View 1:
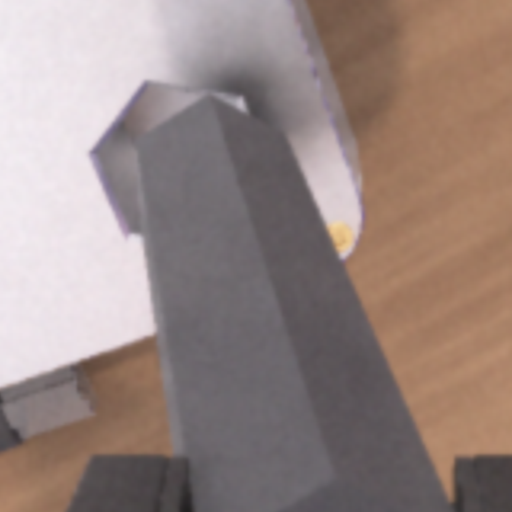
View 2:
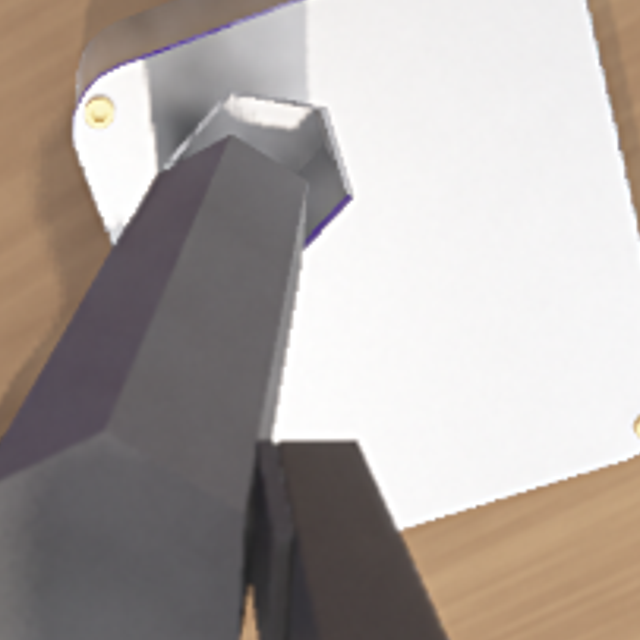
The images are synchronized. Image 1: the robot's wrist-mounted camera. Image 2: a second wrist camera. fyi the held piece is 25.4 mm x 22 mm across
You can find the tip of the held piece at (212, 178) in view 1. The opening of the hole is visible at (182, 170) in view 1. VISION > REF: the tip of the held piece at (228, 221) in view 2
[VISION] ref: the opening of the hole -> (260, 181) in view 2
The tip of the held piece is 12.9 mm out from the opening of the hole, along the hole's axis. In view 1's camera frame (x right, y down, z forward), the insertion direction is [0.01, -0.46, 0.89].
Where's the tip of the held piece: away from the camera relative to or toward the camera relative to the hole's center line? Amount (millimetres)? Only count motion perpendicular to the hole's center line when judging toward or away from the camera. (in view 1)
Toward, 4 mm
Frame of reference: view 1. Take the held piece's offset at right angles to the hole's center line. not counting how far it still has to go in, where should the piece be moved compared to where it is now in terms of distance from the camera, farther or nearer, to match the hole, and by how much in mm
farther, 4 mm
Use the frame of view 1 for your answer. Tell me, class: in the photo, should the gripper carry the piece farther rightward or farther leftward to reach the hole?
It should carry it farther leftward.
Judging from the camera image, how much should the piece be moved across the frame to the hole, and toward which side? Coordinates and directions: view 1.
5 mm toward the left
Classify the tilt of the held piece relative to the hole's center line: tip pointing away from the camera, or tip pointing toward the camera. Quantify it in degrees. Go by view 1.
0°
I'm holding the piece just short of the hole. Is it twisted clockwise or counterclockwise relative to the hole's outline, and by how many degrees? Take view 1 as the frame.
Clockwise, 20 degrees.
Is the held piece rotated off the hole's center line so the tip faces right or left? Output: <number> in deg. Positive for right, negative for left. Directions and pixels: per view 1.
-9
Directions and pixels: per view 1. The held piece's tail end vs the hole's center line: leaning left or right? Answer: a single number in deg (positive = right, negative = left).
9
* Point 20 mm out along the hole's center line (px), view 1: (171, 207)
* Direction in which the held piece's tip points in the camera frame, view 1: [-0.14, -0.50, 0.85]
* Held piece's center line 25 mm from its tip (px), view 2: (211, 269)
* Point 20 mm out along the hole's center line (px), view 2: (271, 221)
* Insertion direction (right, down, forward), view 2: [0.01, -0.46, 0.89]
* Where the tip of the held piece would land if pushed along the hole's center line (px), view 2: (223, 195)
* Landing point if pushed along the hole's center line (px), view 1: (217, 156)
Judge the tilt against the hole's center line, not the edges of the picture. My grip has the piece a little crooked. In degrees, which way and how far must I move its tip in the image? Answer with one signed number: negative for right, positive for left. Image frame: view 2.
8°
